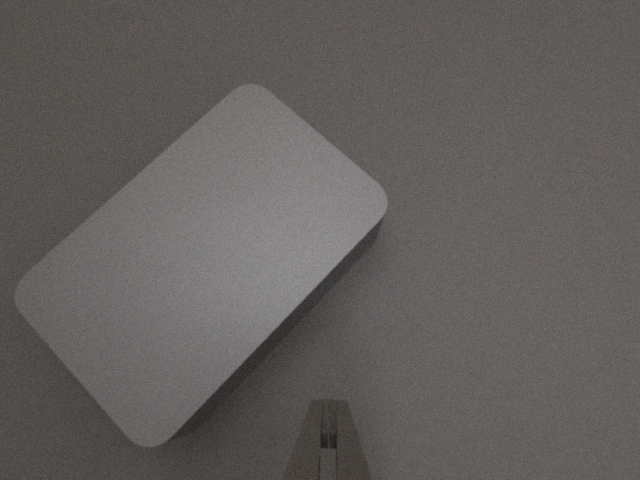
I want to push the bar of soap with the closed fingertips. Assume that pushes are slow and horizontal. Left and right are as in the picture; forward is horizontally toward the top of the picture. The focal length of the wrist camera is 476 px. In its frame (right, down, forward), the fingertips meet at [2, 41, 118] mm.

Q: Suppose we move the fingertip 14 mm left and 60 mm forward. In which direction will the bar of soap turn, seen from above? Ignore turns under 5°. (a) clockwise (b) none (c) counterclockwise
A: c

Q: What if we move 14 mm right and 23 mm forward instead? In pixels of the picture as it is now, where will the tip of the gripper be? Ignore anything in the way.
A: [381, 312]

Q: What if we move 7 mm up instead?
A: [329, 407]
